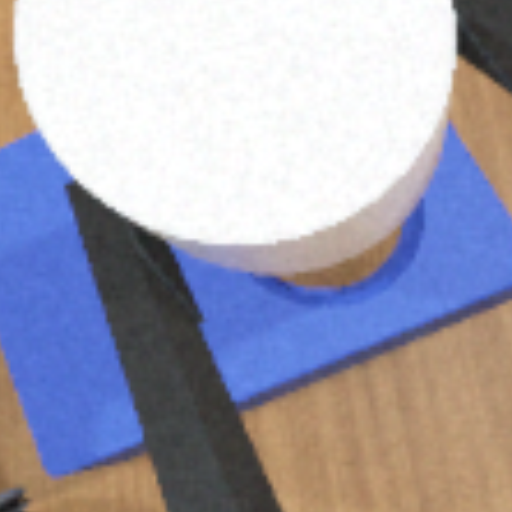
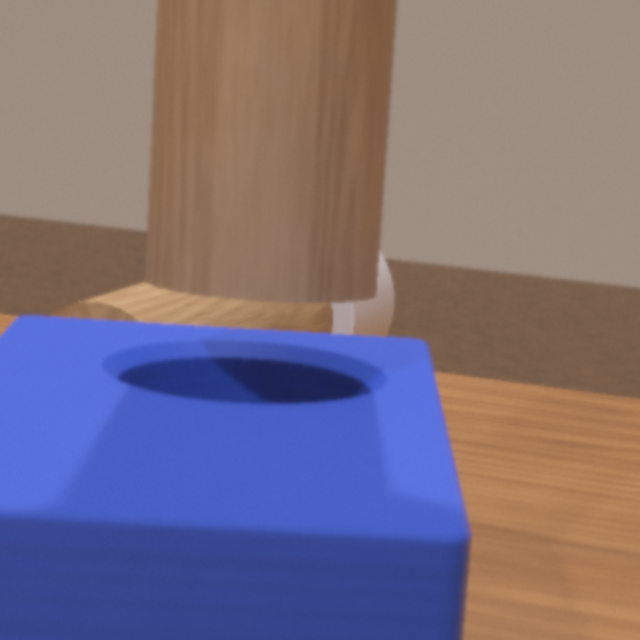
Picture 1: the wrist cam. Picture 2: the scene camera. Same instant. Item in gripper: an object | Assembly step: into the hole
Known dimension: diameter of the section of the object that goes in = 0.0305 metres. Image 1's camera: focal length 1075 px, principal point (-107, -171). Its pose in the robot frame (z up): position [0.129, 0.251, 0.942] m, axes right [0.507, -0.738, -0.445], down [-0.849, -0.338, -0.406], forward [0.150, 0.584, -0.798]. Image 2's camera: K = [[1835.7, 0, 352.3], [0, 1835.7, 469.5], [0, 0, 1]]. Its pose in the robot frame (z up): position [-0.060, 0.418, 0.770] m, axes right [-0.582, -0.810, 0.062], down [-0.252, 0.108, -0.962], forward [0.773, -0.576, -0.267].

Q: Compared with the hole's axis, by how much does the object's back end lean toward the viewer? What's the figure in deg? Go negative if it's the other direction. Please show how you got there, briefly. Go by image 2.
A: If it were straight, the object would be seen about 80° from end-on
It's seen about 83° from end-on
Its back end leans 83 - 80 = 3° away from the viewer, so its tip points toward the viewer
Final answer: -3
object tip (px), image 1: (310, 197)
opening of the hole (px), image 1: (312, 198)
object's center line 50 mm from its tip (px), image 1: (282, 144)
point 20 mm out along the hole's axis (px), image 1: (297, 182)
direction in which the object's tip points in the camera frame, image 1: [0.39, 0.43, 0.81]
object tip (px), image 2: (261, 286)
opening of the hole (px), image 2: (245, 369)
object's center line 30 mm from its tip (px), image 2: (274, 53)
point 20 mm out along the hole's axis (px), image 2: (252, 220)
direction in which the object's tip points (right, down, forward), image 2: [-0.07, 0.98, 0.21]
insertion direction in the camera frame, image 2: [-0.06, 0.96, 0.27]
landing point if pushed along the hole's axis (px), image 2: (257, 370)
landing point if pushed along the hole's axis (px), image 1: (318, 205)

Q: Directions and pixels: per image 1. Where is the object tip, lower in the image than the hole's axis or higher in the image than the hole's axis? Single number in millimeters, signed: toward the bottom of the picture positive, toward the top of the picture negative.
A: 1.4
